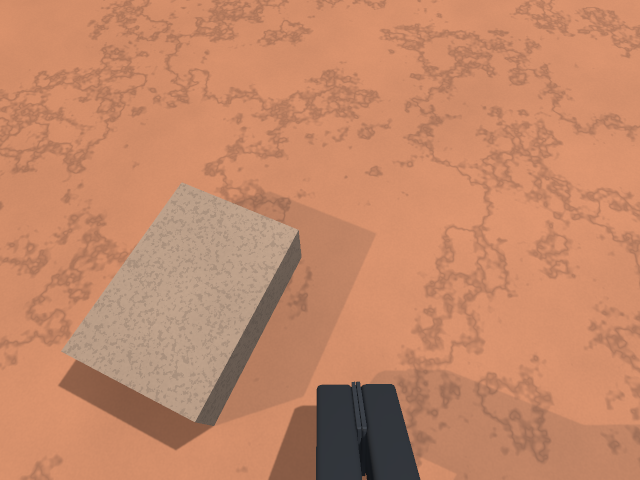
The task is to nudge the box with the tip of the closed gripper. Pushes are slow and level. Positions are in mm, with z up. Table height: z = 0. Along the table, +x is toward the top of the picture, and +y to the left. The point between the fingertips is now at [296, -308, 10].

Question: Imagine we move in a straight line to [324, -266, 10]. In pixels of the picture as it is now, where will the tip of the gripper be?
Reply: [227, 312]

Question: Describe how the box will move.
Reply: It slides along with almost no turn.

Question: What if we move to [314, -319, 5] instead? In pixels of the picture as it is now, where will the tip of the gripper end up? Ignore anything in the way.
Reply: [384, 345]
